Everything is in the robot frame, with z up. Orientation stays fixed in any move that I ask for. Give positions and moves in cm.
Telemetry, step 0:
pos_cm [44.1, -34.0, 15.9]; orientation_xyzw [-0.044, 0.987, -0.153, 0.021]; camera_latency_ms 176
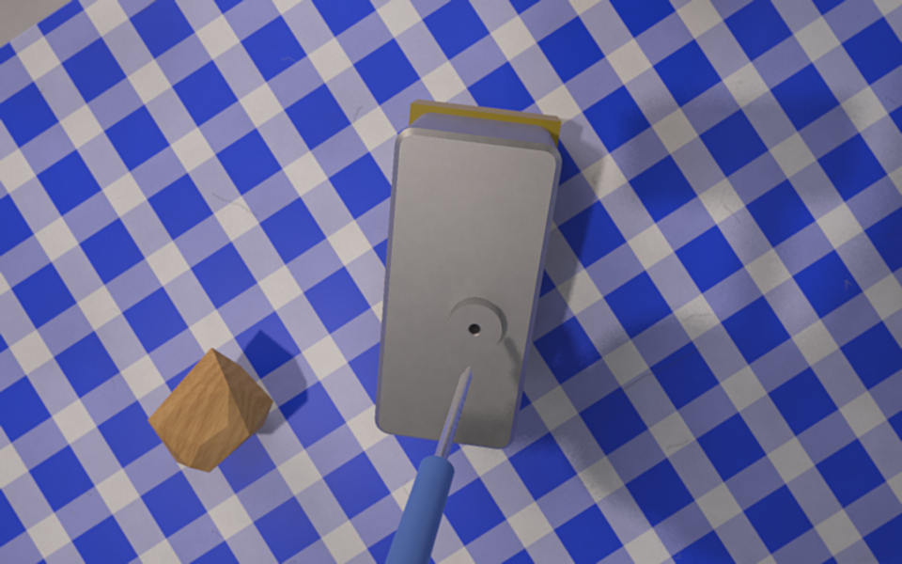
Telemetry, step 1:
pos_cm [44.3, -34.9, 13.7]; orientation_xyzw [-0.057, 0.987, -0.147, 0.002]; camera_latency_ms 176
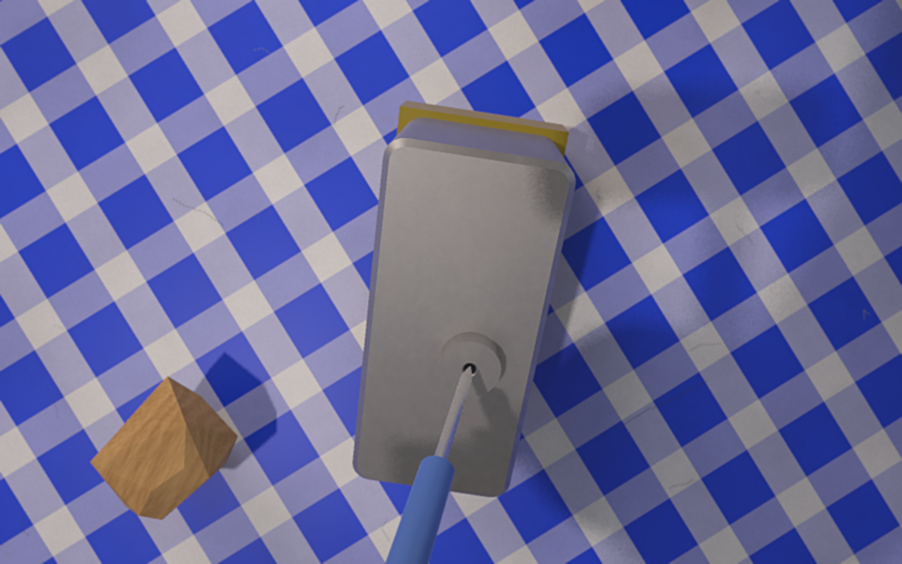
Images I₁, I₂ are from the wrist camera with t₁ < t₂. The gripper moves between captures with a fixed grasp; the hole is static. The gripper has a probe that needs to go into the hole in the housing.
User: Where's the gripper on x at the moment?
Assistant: 44.3

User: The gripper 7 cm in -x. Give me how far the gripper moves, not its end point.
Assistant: [-7.0, 0.0, 0.0]

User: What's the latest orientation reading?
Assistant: [-0.057, 0.987, -0.147, 0.002]
